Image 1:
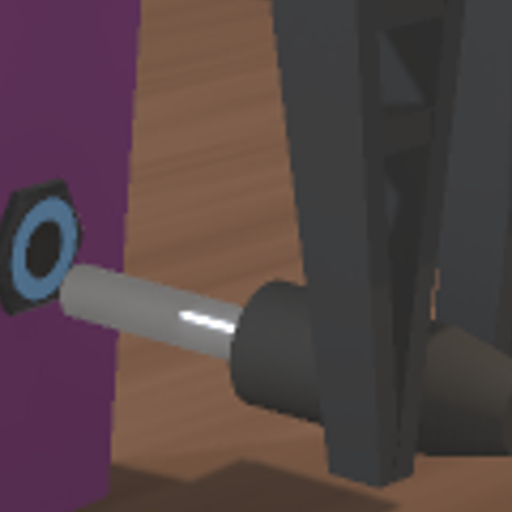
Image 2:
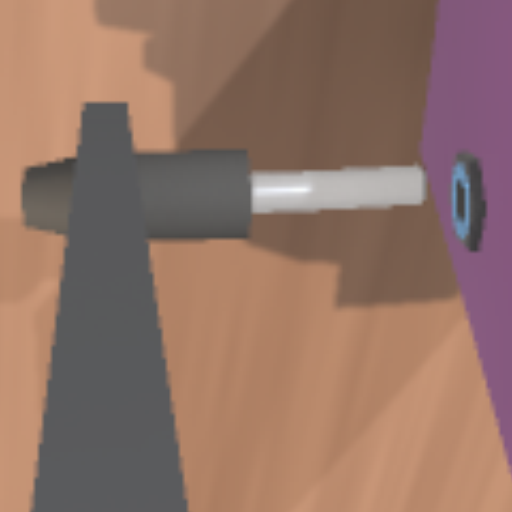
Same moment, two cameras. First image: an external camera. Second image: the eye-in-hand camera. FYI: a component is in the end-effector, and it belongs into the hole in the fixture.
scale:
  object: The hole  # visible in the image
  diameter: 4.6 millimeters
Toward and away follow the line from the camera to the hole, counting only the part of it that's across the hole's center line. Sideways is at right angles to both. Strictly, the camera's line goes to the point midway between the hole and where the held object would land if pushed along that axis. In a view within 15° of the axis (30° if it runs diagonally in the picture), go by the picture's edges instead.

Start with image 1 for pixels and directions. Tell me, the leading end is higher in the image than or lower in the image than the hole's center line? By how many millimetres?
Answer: 2.2 mm lower
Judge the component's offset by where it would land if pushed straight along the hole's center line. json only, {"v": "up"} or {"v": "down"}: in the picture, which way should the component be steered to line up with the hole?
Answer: {"v": "up"}
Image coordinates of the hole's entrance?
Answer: (43, 249)
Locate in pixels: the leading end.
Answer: (70, 287)
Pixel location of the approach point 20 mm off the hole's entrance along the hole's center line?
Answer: (258, 307)
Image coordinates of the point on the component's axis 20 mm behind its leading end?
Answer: (288, 348)
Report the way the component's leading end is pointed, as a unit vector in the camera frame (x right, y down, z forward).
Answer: [-0.84, -0.12, 0.53]
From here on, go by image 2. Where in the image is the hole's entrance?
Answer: (460, 201)
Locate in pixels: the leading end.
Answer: (424, 184)
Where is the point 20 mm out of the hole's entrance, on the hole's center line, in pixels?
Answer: (262, 213)
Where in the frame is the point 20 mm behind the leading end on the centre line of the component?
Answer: (226, 194)
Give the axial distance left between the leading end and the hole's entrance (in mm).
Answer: 3.5
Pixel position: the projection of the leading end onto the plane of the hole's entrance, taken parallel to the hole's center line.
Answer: (457, 181)
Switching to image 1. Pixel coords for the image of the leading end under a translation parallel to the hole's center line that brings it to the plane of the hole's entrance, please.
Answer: (34, 277)
